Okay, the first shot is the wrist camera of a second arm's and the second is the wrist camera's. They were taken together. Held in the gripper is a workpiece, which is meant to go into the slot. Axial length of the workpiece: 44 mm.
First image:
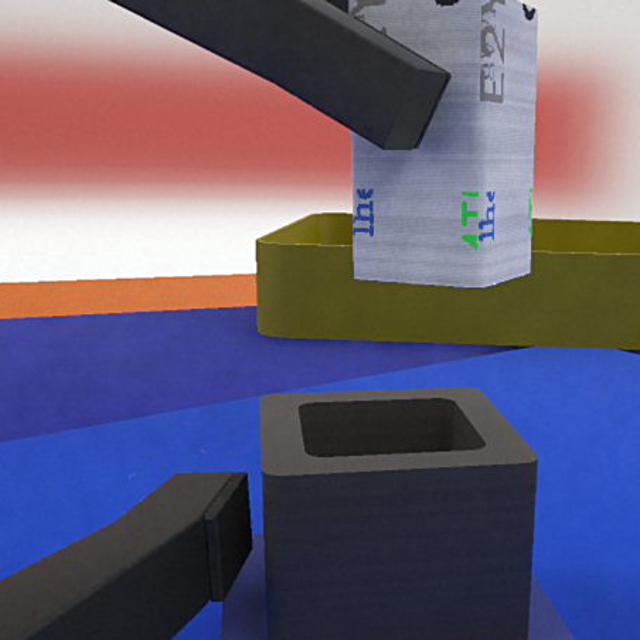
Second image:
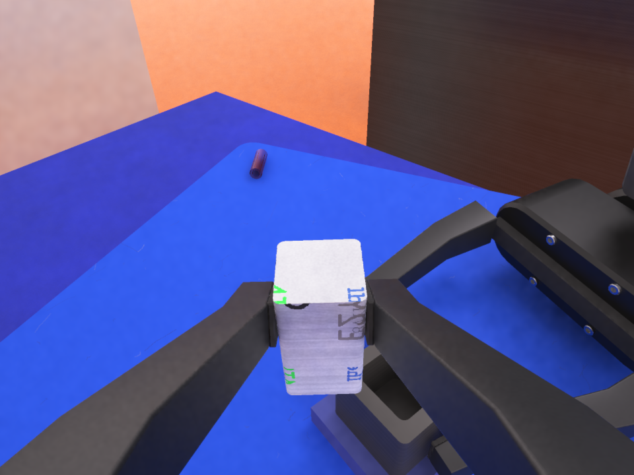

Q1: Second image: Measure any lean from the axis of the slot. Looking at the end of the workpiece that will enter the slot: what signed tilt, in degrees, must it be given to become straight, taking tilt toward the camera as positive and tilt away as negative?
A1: 2°
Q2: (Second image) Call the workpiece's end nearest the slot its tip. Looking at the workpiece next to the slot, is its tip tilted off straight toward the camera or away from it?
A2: Its tip is tilted off away from the camera.
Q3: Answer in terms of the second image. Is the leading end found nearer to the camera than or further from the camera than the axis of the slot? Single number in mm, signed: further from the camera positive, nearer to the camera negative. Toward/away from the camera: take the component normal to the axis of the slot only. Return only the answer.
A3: -9.5
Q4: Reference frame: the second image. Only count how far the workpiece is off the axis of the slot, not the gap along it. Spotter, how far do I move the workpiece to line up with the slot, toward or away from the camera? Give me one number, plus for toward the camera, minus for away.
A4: -9.5 mm
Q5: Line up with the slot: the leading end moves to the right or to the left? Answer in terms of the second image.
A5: right
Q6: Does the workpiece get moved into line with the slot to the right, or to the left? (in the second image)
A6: right
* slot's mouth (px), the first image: (387, 424)
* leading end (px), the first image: (444, 275)
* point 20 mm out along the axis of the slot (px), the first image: (388, 290)
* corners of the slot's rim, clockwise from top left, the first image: (297, 403), (452, 397), (490, 449), (305, 458)
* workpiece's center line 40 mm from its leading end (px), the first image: (446, 28)
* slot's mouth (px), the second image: (402, 377)
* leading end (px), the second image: (323, 361)
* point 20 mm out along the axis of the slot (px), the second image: (408, 343)
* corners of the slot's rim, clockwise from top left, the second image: (354, 373), (401, 339), (452, 382), (403, 423)
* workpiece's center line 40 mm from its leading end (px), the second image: (319, 278)
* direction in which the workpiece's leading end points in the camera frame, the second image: [0.03, 0.76, 0.65]
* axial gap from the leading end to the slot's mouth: 17.9 mm
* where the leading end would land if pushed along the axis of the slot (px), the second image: (323, 391)
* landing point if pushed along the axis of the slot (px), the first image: (442, 375)
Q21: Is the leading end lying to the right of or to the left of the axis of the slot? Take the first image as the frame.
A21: right
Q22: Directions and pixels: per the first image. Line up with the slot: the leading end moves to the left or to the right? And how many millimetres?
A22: left, 8.8 mm
